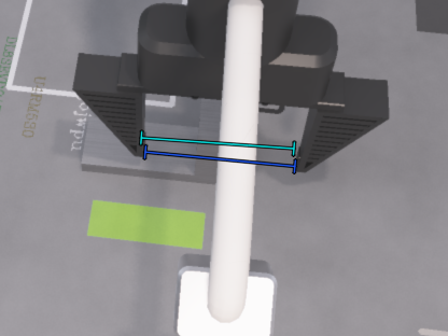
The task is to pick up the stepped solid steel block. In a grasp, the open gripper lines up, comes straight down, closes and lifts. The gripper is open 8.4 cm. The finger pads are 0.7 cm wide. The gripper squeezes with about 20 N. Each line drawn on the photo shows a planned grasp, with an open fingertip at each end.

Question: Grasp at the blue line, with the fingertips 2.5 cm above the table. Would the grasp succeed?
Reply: Yes
